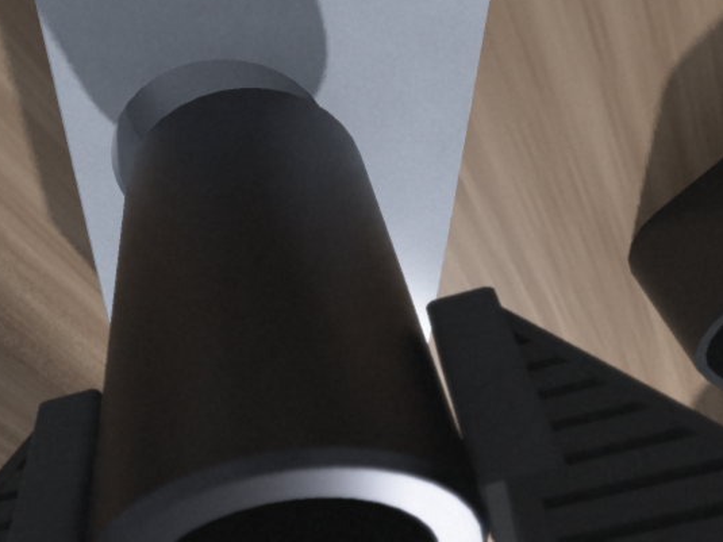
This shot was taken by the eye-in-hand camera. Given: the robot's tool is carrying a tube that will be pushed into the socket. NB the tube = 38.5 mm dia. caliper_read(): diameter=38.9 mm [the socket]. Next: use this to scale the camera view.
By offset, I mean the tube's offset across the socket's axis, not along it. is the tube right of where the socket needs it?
yes
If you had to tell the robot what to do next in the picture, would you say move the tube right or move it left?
I'd say move it left.
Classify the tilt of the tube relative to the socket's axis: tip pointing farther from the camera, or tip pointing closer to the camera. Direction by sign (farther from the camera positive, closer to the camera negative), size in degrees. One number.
1
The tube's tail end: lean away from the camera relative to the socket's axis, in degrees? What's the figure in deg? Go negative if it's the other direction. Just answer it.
-1
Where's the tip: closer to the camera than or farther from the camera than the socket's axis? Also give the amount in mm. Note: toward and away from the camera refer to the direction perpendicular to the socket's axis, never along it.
closer, 2 mm
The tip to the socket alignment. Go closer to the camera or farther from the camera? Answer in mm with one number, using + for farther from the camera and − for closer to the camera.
2
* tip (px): [248, 195]
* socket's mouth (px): [224, 160]
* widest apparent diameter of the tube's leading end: 239 px
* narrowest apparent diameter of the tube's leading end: 194 px
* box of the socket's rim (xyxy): [110, 59, 333, 244]
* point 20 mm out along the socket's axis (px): [227, 233]
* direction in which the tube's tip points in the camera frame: [-0.14, -0.61, 0.78]
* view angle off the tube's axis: 36°
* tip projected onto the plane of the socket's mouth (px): [245, 152]
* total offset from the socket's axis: 4 mm
